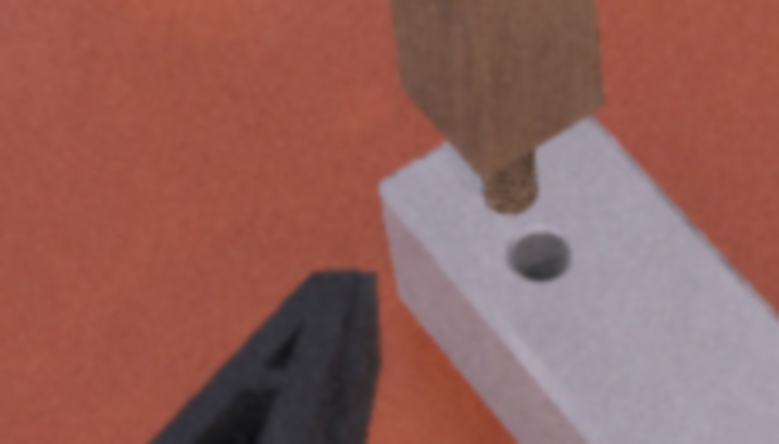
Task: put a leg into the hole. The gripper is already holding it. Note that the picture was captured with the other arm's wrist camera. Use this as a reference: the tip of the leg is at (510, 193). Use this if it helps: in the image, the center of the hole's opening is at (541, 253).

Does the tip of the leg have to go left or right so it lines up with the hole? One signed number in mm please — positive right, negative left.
+3.6

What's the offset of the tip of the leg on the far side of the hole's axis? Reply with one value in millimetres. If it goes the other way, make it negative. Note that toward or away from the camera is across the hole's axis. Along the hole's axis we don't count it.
+2.9
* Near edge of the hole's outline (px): (543, 278)
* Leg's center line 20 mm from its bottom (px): (502, 107)
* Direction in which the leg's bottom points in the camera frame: [0.02, 0.51, 0.86]
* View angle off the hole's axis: 34°
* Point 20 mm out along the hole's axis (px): (535, 172)
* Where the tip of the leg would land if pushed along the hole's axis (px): (514, 238)
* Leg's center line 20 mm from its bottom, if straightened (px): (502, 107)
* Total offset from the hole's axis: 4.7 mm
